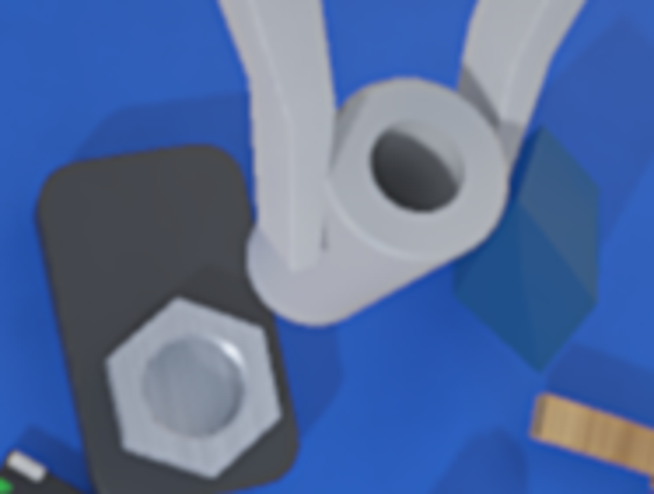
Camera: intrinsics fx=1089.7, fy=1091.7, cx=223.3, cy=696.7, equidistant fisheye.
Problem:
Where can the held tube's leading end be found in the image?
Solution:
(314, 259)
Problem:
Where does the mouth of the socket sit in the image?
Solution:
(196, 387)
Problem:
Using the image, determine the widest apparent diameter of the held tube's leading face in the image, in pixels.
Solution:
133 px
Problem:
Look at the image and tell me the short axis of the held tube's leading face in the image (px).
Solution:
125 px
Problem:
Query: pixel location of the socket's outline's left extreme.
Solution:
(145, 386)
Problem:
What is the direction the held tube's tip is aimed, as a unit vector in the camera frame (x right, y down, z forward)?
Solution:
[-0.11, -0.21, 0.97]
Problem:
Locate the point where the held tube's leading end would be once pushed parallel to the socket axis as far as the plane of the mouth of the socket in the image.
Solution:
(215, 321)
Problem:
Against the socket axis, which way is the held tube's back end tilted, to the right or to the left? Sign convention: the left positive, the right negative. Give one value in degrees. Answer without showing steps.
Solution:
8
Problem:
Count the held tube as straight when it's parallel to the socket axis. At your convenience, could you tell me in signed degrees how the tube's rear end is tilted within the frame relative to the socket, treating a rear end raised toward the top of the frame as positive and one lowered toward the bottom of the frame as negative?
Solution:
-2°
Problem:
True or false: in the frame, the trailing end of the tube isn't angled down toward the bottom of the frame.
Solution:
False
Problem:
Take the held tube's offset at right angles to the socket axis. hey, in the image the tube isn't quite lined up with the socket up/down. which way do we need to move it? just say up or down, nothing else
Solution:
down
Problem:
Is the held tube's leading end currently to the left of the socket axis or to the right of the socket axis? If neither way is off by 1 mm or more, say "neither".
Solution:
right
